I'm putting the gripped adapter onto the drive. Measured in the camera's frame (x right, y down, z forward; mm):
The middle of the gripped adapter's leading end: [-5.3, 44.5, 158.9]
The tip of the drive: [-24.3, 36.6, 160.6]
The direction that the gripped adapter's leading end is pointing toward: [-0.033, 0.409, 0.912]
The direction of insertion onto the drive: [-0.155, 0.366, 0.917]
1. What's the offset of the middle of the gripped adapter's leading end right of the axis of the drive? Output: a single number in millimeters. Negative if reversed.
19
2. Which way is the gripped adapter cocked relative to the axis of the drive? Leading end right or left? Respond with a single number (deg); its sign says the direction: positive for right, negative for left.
7
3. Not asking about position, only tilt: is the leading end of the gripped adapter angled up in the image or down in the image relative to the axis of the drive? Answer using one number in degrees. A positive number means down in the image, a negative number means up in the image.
2
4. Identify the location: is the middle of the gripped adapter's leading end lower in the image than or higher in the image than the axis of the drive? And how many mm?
8 mm lower
